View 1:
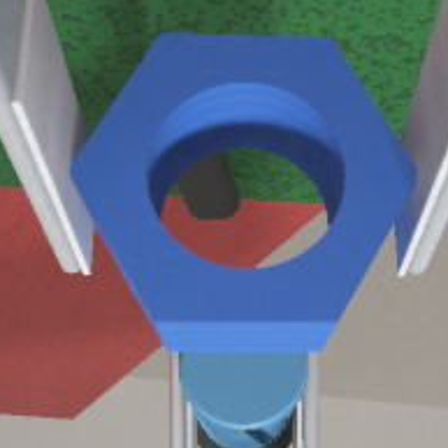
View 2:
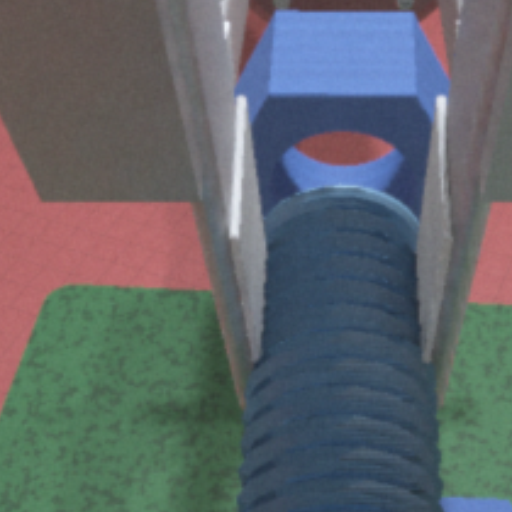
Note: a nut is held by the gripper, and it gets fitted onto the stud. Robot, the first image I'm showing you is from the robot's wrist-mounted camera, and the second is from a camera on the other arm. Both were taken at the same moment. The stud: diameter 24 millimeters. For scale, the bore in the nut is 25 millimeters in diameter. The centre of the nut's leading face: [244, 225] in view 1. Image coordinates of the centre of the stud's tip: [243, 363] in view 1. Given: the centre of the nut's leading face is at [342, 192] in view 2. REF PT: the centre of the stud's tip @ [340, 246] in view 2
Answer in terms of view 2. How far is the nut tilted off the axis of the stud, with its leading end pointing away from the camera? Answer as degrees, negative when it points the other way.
0
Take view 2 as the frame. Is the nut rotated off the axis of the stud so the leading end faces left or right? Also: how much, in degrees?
1° left
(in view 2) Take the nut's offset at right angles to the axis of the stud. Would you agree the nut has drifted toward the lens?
No
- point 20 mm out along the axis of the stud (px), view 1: [243, 341]
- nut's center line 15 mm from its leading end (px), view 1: [246, 189]
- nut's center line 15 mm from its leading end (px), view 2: [343, 132]
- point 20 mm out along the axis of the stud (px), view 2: [340, 147]
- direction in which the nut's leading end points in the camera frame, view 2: [-0.01, 0.87, -0.50]
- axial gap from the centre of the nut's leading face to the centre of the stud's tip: 28.0 mm
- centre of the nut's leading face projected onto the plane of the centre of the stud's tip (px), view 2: [342, 321]
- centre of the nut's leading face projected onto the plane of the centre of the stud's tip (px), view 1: [245, 276]
